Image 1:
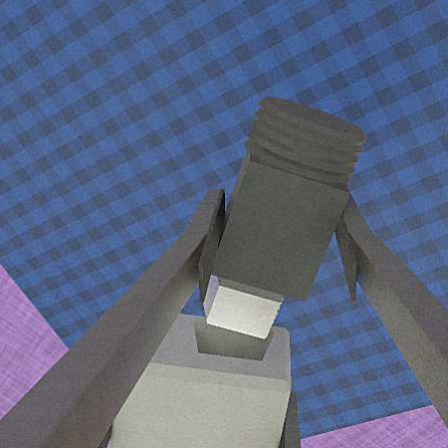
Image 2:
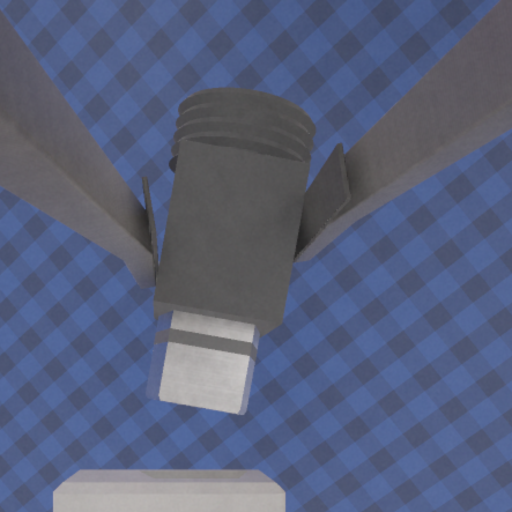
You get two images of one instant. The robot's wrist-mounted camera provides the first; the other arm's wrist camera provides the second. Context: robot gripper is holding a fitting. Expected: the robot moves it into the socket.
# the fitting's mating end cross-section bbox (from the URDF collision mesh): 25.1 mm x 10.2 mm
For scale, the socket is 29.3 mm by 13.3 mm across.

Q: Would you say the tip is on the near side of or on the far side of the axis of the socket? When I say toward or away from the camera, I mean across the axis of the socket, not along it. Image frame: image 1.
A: near side
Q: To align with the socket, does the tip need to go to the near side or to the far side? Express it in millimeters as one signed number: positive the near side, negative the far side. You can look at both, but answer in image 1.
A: -10.3
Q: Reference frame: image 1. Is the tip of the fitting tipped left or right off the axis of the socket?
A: left
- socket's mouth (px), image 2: [194, 474]
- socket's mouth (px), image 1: [232, 340]
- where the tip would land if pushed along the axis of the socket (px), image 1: [228, 366]
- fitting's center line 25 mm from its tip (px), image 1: [263, 249]
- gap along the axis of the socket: 17.4 mm
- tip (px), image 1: [237, 319]
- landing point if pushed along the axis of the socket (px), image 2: [196, 480]
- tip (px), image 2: [197, 406]
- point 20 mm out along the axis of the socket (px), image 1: [241, 289]
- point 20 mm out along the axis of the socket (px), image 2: [194, 396]
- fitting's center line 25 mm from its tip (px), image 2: [215, 301]
